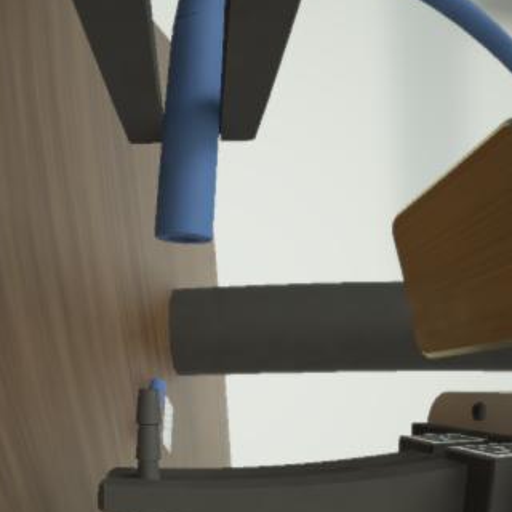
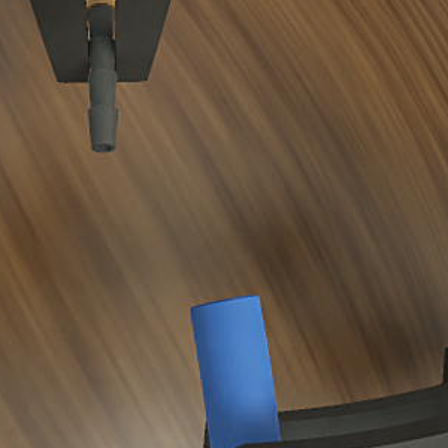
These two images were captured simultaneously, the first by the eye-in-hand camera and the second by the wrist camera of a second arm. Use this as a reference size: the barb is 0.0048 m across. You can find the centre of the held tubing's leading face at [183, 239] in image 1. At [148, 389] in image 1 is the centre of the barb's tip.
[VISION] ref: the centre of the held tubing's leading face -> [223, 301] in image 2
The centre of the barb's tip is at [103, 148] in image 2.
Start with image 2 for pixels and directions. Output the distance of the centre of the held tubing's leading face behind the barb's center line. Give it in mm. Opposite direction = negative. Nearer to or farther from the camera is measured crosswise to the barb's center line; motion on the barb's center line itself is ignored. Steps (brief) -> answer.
Image 2: leading end at [223, 301], barb at [103, 148]
Image 1: leading end at [183, 239], barb at [148, 389]
Let g be the gap along the axis, d the offset away from image 2's camera, and s the offset to the right in image 2
s ≈ 16.0 mm
In image 2 it looks 19.7 mm out along the axis: 0.92 g + 0.38 d - 0.05 s = 19.7
In image 1 it looks 4.9 mm across the axis (right is positive): -1.0 d + 0.06 s = 4.9
Solving: g = 23.9 mm, d = -3.9 mm
Answer: -3.9

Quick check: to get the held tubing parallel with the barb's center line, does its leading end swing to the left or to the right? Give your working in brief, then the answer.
Leading end at [223, 301]
10 mm back along its center line: [236, 376]
If it were straight, that would be at [225, 377]
The difference has a component of 9.9 px to the right
At about 7.53 px/mm, that's 9.9 / 7.53 = 1.3 mm
Its back end leans asin(1.3 / 10) = 7° that way, so its leading end points to the left
Answer: right

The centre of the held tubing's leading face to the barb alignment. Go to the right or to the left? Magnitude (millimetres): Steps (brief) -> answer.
Leading end at [223, 301], barb at [103, 148]
Gap along the axis ≈ 23.9 mm
Pushed straight on, it lands at [211, 132]
Its miss has a component of 108.6 px to the right
Scale that way ≈ 6.8 px/mm
Offset = 108.6 / 6.8 = 16.0 mm
Answer: 16.0 mm left
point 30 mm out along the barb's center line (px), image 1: [152, 231]
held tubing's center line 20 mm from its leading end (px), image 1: [191, 123]
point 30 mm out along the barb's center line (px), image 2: [107, 350]
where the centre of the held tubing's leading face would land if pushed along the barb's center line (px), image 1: [181, 392]

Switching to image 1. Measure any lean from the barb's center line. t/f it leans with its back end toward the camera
true

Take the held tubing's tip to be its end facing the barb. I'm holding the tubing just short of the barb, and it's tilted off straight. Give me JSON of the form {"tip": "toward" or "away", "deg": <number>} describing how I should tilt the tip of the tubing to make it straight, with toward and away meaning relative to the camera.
{"tip": "toward", "deg": 7}

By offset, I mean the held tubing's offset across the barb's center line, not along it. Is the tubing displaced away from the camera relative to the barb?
No
